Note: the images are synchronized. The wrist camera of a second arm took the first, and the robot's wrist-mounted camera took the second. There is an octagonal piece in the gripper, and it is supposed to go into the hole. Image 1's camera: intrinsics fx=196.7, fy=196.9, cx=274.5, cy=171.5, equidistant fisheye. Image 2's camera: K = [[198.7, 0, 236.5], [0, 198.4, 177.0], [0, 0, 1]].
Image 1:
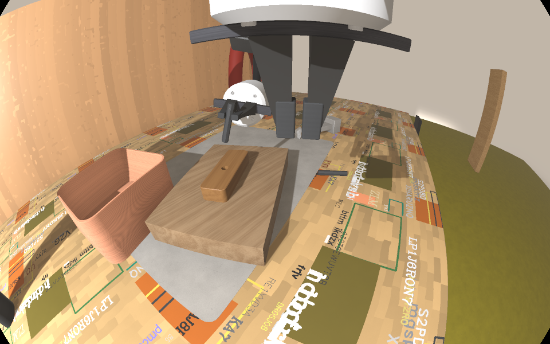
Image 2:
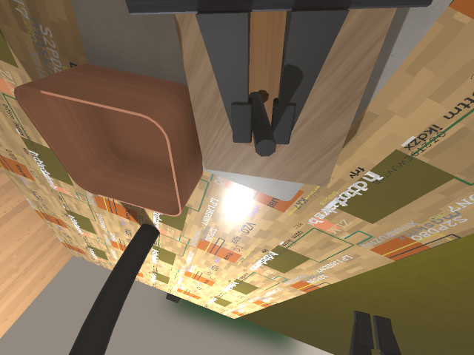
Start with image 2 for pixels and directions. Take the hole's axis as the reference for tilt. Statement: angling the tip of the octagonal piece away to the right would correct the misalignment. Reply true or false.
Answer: true
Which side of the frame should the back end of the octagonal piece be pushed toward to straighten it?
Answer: Left
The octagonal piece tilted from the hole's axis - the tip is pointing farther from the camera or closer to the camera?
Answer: Farther
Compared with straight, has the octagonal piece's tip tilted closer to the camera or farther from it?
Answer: Farther from the camera.
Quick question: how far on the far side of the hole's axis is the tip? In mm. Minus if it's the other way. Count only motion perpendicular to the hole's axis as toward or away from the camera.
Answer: -11.0
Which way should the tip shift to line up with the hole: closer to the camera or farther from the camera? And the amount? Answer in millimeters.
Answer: 11.0 mm farther
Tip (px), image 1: [224, 141]
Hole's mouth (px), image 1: [224, 167]
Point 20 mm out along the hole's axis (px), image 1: [222, 154]
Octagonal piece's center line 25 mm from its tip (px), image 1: [227, 124]
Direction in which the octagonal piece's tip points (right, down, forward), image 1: [-0.27, 0.79, 0.55]
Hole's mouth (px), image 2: [262, 96]
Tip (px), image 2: [254, 98]
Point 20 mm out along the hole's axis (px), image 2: [257, 107]
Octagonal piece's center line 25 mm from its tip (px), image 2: [258, 117]
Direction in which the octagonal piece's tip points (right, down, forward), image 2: [-0.03, -0.68, 0.73]
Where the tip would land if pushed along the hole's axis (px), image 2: [263, 80]
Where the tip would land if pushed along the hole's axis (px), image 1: [228, 163]
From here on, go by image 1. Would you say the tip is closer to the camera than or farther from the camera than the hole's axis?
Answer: Farther
